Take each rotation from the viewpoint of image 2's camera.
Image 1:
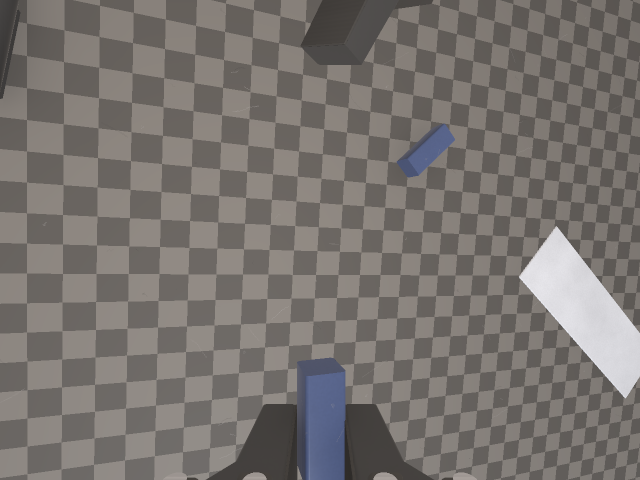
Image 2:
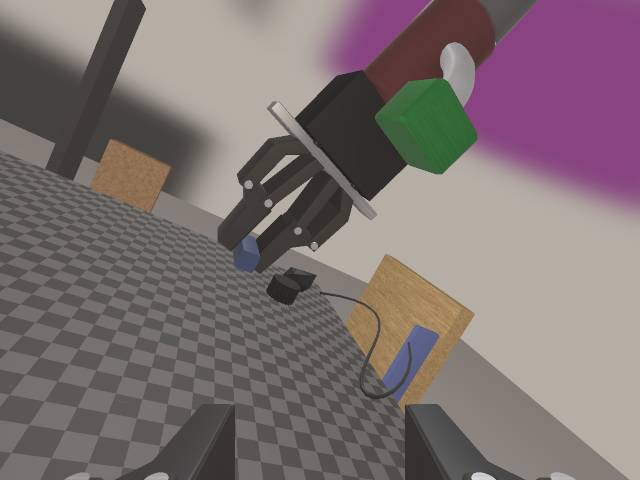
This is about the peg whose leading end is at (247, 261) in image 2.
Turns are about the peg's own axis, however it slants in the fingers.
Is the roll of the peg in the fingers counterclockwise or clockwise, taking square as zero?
counterclockwise
